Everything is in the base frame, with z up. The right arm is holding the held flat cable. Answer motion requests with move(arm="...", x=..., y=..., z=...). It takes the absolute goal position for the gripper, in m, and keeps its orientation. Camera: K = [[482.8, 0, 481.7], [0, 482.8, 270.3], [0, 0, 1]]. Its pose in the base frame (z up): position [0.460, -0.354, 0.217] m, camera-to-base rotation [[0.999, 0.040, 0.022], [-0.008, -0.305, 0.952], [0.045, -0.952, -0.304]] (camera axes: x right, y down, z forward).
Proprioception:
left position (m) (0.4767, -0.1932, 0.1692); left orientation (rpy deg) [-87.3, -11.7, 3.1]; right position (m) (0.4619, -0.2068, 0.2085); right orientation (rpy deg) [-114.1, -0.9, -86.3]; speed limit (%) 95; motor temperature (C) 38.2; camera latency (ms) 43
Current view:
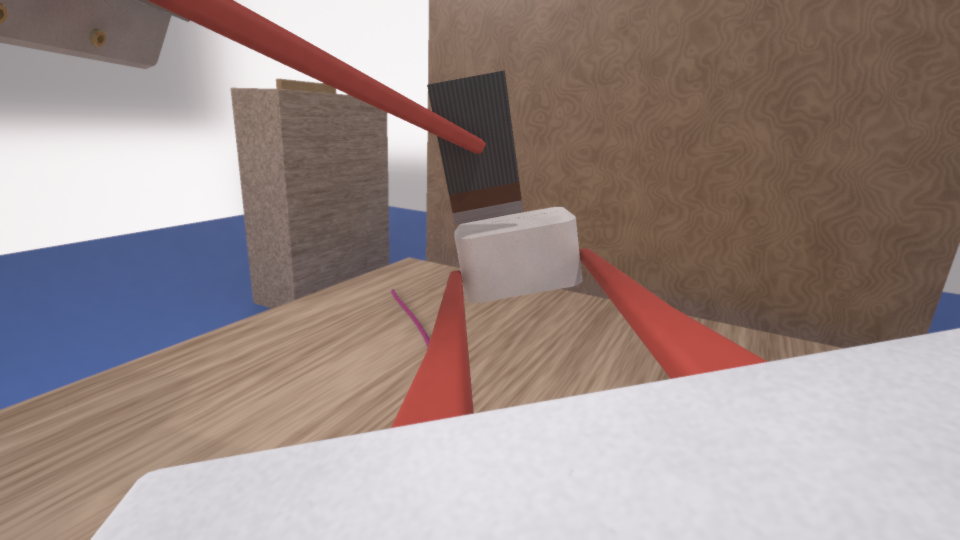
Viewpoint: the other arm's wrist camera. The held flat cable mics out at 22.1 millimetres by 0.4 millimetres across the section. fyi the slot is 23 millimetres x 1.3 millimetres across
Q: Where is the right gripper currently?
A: (0.4619, -0.2068, 0.2085)

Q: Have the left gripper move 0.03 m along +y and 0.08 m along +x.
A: move(arm="left", x=0.5567, y=-0.1632, z=0.1692)
